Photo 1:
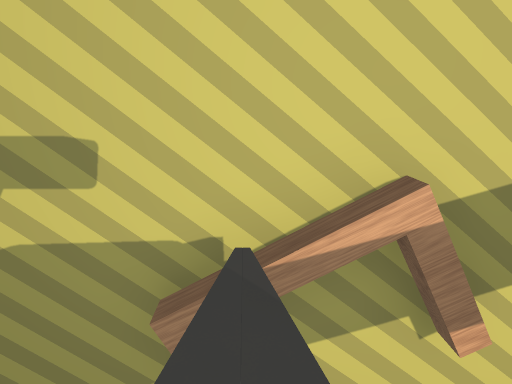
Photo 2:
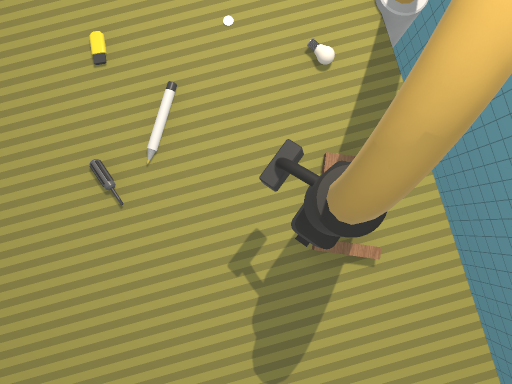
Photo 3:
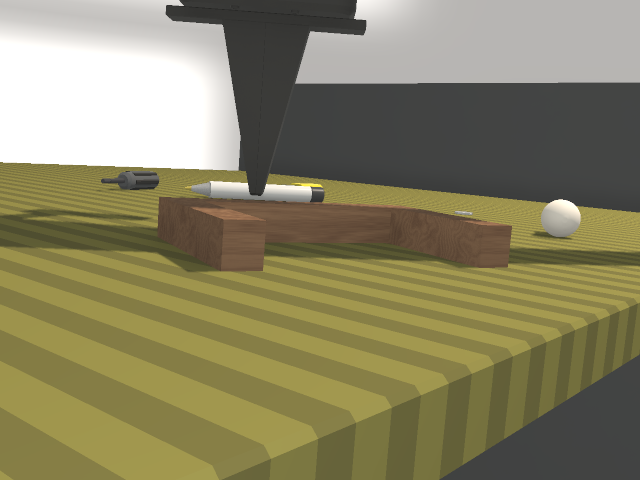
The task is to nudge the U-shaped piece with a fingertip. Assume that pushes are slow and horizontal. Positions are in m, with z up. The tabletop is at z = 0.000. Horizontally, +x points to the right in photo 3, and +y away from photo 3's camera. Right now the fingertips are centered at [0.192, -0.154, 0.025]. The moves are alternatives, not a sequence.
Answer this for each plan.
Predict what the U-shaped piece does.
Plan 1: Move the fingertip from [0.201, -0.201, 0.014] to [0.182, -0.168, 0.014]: It slides, and turns clockwise by about 15° (seen from above).
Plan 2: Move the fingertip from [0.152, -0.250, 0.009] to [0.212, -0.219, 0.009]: It slides, and turns counterclockwise by about 5° (seen from above).
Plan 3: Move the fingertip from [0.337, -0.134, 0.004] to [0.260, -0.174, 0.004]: It slides along with almost no turn.
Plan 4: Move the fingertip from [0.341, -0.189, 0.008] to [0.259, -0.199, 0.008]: It slides, and turns clockwise by about 10° (seen from above).
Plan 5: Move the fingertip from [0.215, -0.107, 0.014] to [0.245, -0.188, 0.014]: It slides, and turns clockwise by about 20° (seen from above).
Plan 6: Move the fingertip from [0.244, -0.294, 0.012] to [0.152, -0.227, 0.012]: It slides, and turns clockwise by about 30° (seen from above).
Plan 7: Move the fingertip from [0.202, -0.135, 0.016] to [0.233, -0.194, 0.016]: It slides along with almost no turn.
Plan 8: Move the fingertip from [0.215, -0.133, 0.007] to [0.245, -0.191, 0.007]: It slides, and turns clockwise by about 20° (seen from above).
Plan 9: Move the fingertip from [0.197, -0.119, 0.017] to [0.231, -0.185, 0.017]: It slides along with almost no turn.
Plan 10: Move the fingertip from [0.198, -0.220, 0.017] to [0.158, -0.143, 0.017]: It slides, and turns clockwise by about 30° (seen from above).
